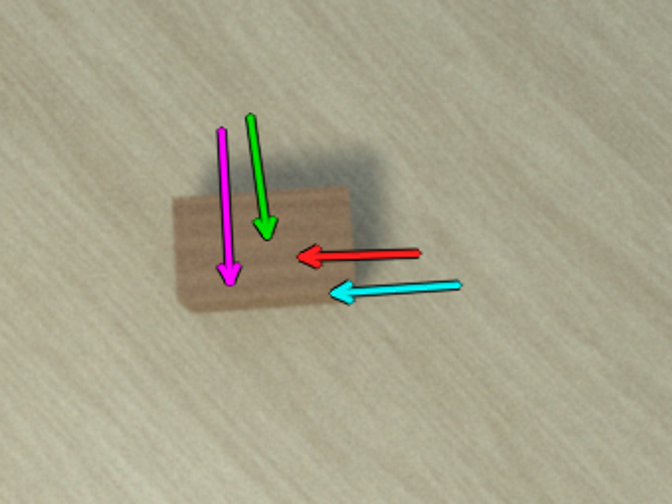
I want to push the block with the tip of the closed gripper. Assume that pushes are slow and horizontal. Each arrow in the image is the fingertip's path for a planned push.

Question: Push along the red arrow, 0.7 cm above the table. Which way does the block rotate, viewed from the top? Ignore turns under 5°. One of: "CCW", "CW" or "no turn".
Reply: no turn
